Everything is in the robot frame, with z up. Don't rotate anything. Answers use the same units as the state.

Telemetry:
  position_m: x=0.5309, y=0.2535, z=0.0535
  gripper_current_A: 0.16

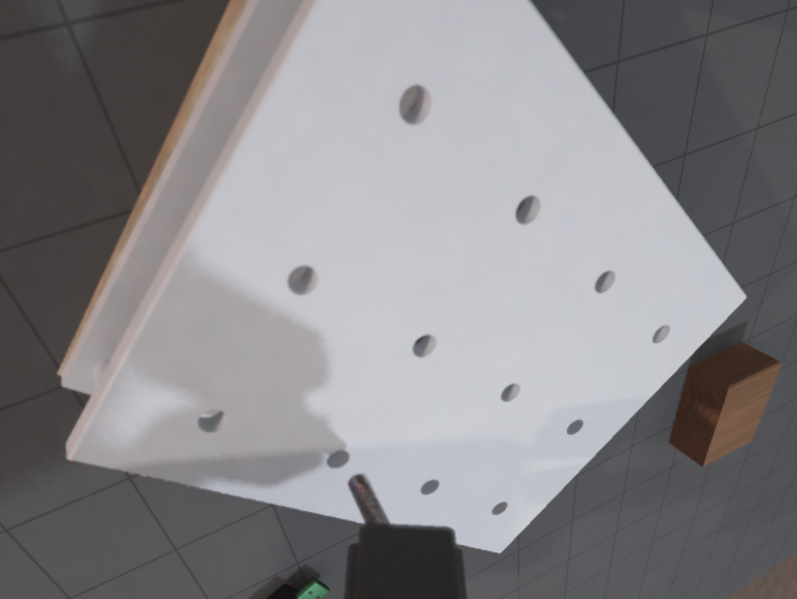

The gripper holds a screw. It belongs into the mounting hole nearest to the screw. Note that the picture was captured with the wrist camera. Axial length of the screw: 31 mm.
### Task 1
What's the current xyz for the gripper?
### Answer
x=0.5309, y=0.2535, z=0.0535
